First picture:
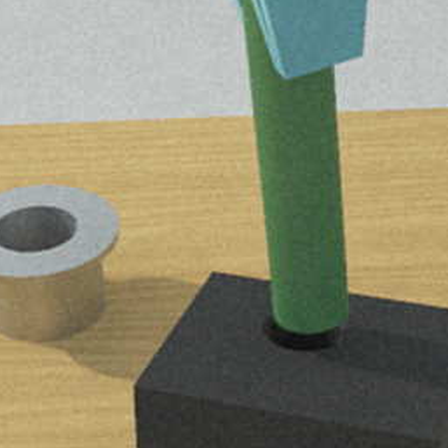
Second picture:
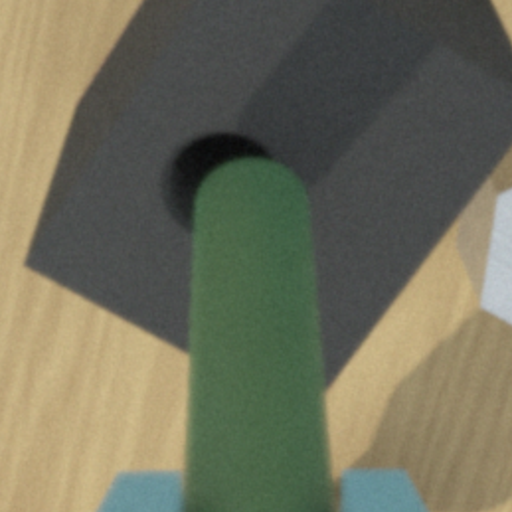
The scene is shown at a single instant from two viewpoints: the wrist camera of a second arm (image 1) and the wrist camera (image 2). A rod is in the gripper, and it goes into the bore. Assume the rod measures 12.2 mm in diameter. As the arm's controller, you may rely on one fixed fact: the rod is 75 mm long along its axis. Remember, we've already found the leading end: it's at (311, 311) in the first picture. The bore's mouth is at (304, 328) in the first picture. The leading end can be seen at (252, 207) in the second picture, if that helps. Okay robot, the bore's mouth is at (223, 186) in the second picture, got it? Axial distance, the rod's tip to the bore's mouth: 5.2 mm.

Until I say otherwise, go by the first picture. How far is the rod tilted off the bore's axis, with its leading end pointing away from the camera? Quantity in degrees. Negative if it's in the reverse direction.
3
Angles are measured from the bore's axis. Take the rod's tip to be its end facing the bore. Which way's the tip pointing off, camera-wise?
Away from the camera.
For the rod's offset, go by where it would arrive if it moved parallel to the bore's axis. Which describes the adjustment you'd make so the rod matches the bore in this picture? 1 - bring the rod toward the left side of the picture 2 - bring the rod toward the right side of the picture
1
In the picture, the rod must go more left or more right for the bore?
More left
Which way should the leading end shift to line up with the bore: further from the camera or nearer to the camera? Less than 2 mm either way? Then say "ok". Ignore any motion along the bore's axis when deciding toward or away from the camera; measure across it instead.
Further
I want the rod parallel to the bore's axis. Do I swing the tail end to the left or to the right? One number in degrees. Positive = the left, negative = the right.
-6
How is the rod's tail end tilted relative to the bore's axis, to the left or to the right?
Left
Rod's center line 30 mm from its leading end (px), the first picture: (297, 143)
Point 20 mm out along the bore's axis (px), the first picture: (308, 220)
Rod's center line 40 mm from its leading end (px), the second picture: (258, 481)
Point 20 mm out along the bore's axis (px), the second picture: (217, 277)
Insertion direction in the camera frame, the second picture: [0.00, -0.32, 0.95]
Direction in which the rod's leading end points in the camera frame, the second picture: [-0.02, -0.42, 0.91]
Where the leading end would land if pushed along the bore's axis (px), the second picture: (252, 185)
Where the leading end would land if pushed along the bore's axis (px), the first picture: (310, 338)
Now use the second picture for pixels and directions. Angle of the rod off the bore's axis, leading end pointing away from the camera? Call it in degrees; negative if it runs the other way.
-6
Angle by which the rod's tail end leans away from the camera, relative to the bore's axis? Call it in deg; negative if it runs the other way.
6
